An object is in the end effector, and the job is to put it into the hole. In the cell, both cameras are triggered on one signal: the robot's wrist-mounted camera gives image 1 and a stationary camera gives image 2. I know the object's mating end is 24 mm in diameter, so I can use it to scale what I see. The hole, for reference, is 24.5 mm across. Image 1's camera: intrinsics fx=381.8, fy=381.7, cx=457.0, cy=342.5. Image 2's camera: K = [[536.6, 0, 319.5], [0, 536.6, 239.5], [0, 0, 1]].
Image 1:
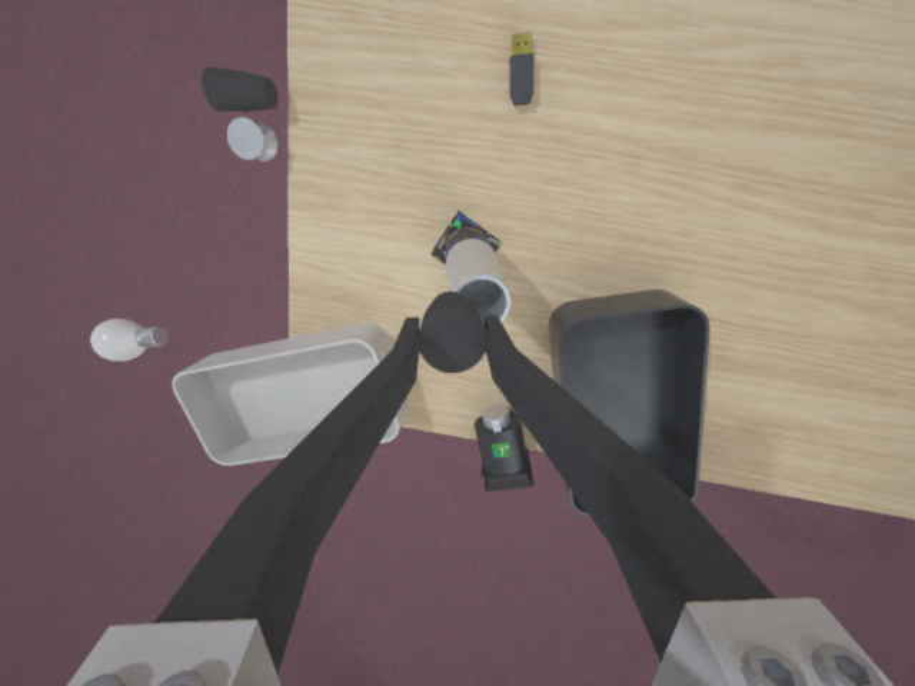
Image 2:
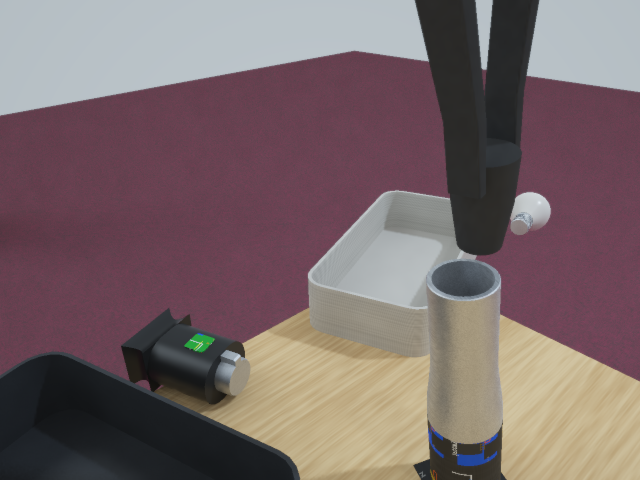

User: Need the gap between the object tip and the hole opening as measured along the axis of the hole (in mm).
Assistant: 7.8 mm
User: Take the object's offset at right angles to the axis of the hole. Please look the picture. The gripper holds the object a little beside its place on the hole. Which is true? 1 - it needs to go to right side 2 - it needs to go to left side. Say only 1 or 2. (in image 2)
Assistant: 2
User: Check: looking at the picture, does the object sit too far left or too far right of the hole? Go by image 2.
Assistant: Too far right
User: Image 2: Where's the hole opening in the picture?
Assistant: [462, 278]
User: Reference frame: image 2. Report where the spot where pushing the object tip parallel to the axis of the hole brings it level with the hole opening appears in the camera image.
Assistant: [479, 258]
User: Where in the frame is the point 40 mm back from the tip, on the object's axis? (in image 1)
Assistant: [452, 341]
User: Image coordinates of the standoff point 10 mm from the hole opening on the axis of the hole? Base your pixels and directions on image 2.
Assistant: [462, 256]
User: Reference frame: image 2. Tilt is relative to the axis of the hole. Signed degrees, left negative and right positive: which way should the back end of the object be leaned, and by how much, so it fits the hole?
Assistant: -3°
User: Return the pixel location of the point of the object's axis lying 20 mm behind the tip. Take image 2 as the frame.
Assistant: [481, 200]
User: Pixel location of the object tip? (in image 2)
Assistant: [479, 242]
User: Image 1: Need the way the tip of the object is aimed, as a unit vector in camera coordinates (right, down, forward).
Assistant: [-0.05, -0.37, 0.93]
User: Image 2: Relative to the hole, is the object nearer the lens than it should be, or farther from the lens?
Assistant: Farther
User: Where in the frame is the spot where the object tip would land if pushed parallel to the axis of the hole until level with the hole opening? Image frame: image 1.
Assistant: [449, 304]
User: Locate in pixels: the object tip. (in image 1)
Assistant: [449, 310]
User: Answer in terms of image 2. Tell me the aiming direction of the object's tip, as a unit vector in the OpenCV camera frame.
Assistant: [0.11, 0.83, 0.55]
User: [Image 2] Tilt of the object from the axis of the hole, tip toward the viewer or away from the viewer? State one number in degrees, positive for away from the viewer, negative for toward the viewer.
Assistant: 2
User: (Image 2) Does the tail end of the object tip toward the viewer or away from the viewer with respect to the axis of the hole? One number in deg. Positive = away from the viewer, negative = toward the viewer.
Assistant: -2
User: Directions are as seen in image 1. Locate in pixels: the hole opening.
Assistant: [481, 303]
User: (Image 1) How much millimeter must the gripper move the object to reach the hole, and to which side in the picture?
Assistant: 15.2 mm to the right
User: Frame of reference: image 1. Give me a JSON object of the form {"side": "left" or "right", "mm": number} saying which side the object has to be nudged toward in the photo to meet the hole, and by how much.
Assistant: {"side": "right", "mm": 15.2}
